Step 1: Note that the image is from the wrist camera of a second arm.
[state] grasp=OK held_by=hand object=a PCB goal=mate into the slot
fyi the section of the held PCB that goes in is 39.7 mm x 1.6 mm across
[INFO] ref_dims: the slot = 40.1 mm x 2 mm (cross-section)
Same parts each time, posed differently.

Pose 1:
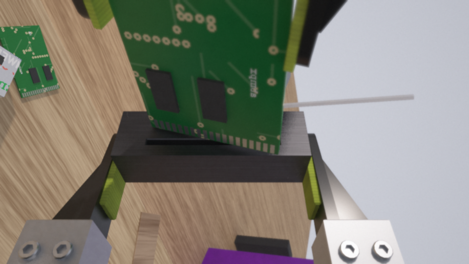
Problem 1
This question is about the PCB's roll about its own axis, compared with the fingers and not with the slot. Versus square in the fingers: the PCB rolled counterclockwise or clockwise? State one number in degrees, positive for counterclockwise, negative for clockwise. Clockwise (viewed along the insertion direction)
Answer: 0
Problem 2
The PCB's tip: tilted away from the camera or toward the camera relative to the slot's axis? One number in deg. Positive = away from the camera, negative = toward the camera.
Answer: -4
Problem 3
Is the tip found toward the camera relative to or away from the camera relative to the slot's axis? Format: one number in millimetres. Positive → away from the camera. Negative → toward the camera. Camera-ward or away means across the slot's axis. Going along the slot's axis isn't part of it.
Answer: 0

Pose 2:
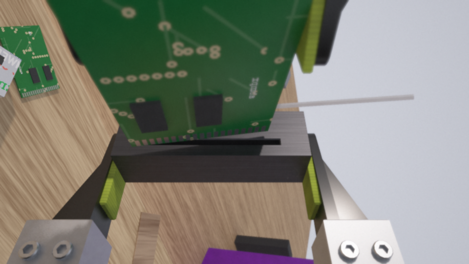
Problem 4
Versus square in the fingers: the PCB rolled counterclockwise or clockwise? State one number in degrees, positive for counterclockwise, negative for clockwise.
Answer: 9
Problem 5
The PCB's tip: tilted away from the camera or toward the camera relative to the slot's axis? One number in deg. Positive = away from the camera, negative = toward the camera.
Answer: 13
